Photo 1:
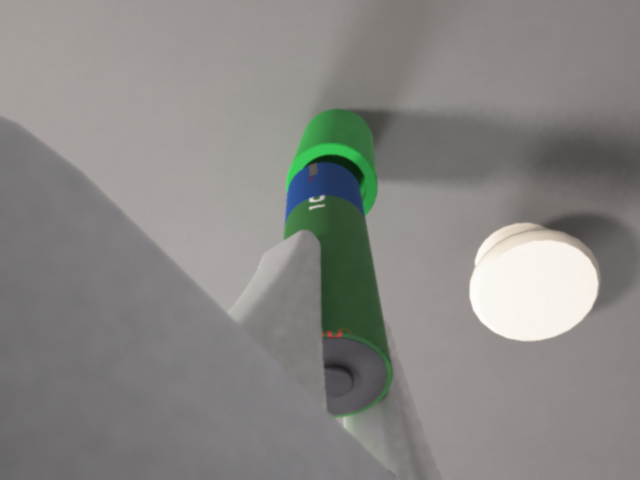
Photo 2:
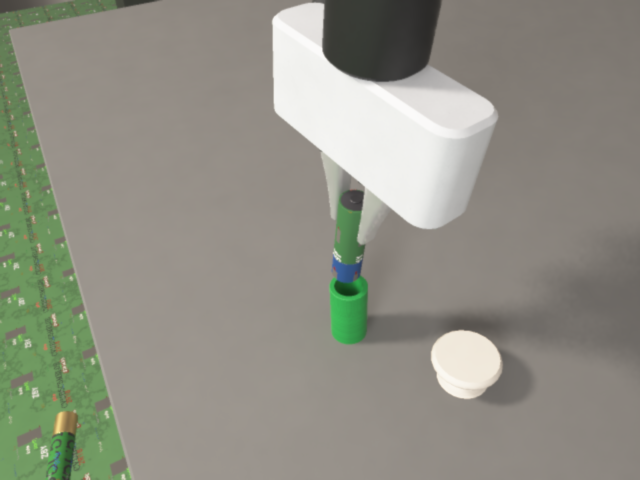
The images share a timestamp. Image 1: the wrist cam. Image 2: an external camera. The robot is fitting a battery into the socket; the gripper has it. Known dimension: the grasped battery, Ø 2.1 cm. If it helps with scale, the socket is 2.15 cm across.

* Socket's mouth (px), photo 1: (331, 188)
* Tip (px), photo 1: (323, 195)
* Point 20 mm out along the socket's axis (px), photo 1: (328, 212)
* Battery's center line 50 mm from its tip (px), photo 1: (329, 306)
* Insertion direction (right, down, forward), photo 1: [0.07, -0.42, 0.90]
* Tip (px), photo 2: (346, 271)
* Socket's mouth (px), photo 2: (348, 285)
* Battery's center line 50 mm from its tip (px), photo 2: (352, 222)
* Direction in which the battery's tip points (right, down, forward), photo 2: [-0.05, 0.68, 0.73]
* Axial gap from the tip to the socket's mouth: 1.26 cm
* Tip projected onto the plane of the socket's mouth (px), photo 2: (346, 283)
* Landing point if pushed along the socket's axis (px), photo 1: (326, 181)

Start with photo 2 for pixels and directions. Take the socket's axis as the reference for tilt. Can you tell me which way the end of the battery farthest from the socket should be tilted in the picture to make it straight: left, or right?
Left

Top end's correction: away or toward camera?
away

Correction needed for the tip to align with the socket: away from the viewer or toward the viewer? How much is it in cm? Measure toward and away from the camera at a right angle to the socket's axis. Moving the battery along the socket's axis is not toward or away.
Toward, 0.19 cm

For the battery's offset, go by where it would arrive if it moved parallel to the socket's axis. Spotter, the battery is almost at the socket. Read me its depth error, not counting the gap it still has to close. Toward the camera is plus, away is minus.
-1.9 mm

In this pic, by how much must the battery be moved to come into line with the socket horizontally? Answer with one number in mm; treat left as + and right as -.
-1.8 mm

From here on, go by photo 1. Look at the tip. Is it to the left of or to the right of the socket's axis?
Left
